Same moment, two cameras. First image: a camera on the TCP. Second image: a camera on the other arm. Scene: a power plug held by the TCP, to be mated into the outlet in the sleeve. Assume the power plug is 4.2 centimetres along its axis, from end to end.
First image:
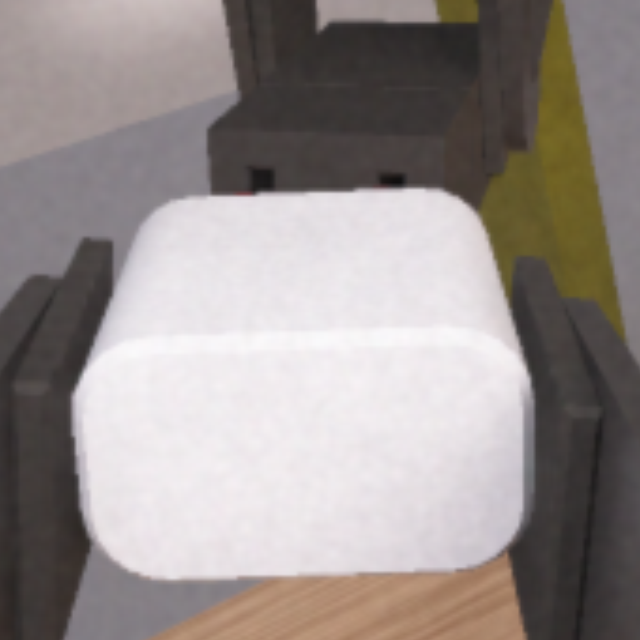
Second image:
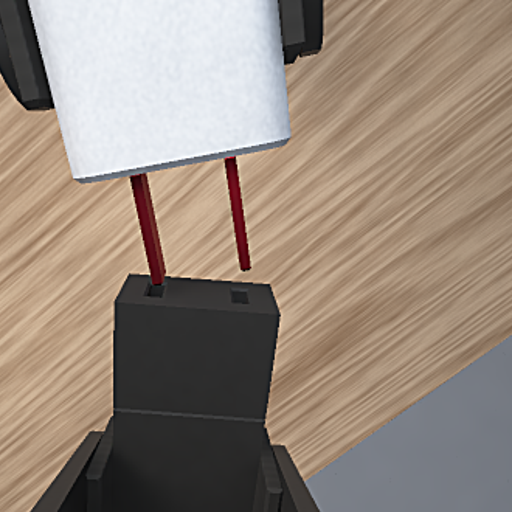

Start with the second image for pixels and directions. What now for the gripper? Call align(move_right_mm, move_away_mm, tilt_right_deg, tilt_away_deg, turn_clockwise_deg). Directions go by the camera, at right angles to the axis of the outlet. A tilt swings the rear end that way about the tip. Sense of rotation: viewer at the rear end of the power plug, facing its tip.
align(-0.3, -0.1, 14, -1, 0)

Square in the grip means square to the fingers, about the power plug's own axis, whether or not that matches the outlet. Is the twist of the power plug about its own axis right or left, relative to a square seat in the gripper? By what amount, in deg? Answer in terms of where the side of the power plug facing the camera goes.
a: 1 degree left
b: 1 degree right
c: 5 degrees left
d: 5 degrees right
d
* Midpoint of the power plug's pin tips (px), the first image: (314, 219)
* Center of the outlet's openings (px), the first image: (325, 208)
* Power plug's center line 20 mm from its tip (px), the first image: (310, 313)
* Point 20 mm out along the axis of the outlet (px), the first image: (263, 294)
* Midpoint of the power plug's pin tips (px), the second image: (202, 273)
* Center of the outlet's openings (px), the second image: (198, 292)
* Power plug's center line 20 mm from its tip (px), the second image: (176, 127)
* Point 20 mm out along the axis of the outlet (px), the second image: (209, 148)
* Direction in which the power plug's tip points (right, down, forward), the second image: [0.18, 0.90, 0.40]
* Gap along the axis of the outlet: 2.9 mm
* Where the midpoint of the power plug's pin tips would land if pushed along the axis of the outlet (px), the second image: (200, 292)
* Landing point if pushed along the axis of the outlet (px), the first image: (322, 209)

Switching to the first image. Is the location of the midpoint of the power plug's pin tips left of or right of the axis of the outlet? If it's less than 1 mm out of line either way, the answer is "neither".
neither
